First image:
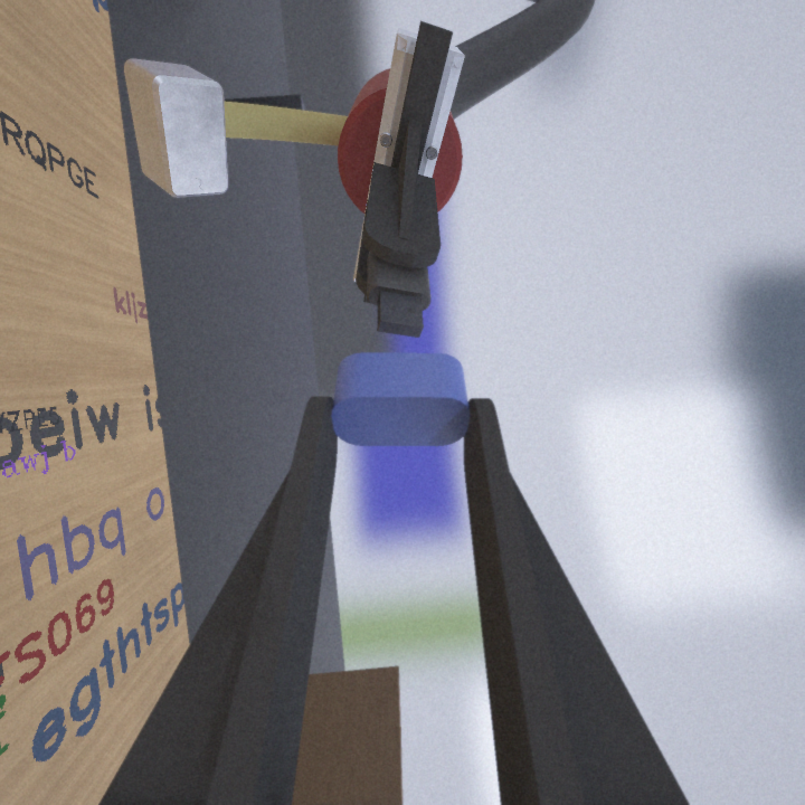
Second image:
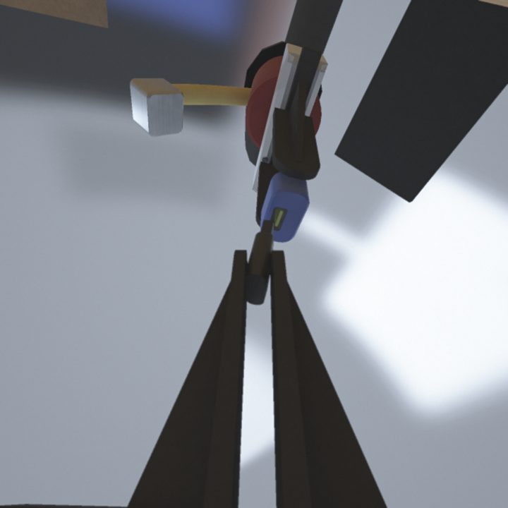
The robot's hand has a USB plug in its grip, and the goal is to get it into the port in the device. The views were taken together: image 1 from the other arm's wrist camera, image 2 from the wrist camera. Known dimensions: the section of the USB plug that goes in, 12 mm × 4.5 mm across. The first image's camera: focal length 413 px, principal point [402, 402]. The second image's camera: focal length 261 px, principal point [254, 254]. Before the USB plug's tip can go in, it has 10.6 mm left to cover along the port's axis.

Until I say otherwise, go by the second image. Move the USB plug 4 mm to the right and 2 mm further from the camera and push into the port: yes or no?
No. Swing the USB plug's tail end 6° to the right and 3° further from the camera, pivoting on its tip. Roll it 13° clockwise, as seen from its tail end. Then make that move, and slide it straight in.
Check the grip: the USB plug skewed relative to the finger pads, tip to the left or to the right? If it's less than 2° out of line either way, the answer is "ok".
right
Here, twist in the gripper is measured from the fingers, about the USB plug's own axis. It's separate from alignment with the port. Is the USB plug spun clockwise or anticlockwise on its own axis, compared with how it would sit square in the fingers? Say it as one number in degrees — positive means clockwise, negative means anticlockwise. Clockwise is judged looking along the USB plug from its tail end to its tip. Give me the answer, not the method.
0
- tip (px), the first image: [400, 329]
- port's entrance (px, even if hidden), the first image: [404, 368]
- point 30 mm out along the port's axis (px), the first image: [403, 302]
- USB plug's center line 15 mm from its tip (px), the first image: [398, 292]
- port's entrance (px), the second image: [277, 219]
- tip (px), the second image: [268, 230]
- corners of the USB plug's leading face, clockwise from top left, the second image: [263, 219], [273, 220], [272, 241], [263, 240]
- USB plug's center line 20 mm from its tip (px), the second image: [261, 261]
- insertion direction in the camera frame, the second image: [0.06, -0.72, 0.69]
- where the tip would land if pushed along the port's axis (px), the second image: [268, 215]
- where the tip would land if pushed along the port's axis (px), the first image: [400, 355]
